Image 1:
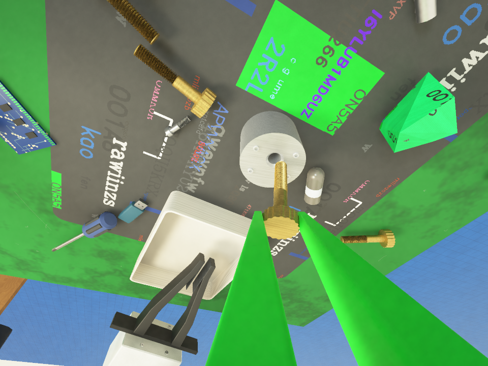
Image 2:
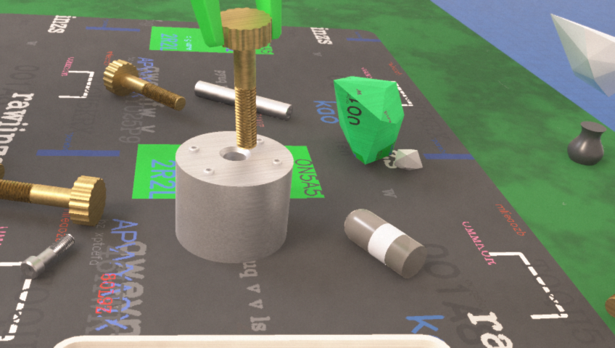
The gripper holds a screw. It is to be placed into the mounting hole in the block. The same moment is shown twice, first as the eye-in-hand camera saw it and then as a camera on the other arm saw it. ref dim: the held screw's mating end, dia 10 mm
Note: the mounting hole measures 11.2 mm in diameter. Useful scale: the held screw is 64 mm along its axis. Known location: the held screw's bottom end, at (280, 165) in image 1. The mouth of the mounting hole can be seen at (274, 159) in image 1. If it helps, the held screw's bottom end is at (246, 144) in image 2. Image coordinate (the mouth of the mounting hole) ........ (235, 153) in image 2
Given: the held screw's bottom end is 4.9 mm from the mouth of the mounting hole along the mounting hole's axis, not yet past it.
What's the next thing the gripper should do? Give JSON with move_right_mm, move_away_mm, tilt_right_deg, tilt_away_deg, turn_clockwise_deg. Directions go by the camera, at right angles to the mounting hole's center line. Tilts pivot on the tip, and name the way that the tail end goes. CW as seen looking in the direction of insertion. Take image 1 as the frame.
{"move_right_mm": -4.0, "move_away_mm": -3.5, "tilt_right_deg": 7, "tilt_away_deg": -1, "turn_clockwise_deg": 0}
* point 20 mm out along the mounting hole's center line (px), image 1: (277, 174)
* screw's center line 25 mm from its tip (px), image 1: (280, 186)
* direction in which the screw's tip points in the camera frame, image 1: [0.12, -0.68, 0.73]
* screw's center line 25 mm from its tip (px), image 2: (245, 98)
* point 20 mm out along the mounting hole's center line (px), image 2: (237, 115)
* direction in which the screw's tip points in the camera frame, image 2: [-0.03, 0.81, 0.59]
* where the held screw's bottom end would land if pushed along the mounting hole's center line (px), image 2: (246, 153)
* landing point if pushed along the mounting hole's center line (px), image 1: (280, 162)
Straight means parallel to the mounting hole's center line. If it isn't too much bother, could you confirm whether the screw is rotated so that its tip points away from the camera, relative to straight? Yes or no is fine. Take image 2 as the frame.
Yes
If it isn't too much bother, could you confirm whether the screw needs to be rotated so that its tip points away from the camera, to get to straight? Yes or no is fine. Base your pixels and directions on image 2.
No
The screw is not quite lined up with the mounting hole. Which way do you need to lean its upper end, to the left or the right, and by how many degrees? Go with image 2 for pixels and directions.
To the right, 4°
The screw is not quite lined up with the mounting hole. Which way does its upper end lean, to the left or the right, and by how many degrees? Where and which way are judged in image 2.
To the left, 4°
